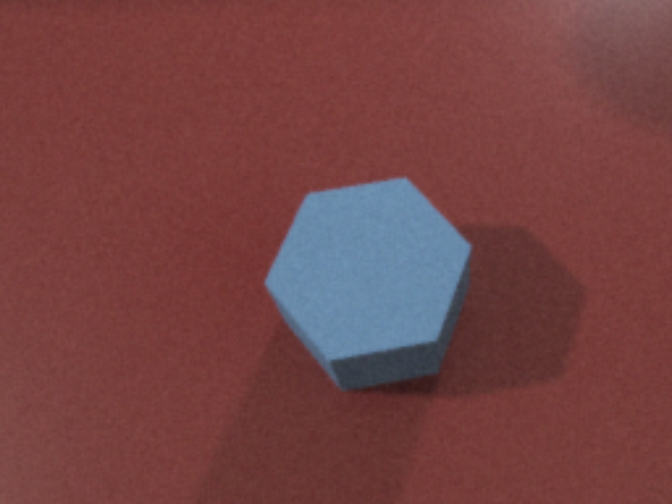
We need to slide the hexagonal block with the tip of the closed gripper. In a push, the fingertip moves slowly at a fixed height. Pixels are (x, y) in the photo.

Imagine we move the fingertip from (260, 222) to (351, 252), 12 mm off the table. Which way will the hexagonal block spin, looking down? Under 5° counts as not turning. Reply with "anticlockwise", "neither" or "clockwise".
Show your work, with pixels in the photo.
In the photo, it goes mostly right.
The center of mass is at (373, 285). Projected to the push's height, it's at (375, 292).
The push's line passes above the center of mass.
Pushing right, above the center of mass, turns it clockwise.
Answer: clockwise
